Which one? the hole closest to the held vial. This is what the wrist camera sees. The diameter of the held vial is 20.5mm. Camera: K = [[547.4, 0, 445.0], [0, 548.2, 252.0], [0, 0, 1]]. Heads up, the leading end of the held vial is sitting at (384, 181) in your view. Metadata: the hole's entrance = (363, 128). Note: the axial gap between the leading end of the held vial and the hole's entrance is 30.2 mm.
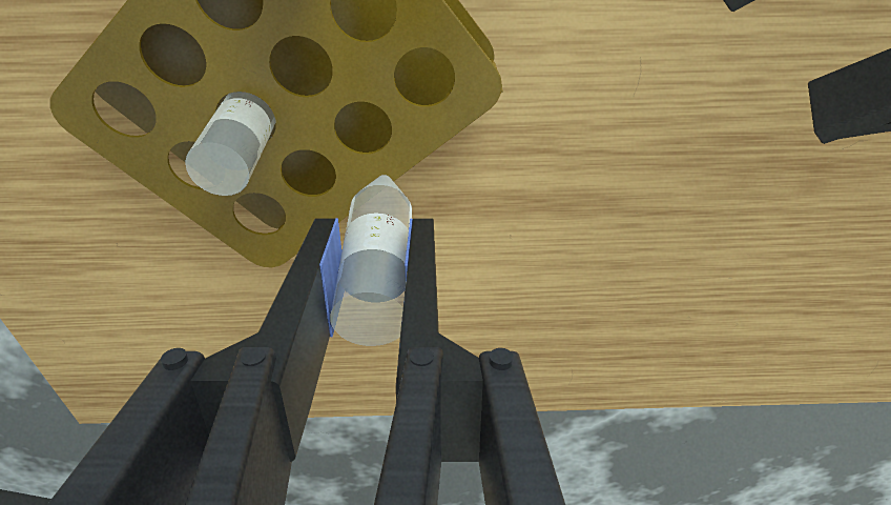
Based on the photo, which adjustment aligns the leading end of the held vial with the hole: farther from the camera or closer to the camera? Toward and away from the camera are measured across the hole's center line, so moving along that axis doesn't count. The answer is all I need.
closer
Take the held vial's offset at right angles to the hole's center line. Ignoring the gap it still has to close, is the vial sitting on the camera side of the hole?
No
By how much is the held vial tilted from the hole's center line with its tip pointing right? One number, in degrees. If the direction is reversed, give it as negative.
0
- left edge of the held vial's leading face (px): (377, 180)
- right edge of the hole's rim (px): (391, 133)
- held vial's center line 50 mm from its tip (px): (374, 274)
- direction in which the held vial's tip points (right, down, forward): [-0.03, -0.64, 0.77]
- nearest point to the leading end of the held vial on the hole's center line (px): (355, 168)
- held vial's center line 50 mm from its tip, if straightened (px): (374, 274)
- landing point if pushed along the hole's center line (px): (388, 140)
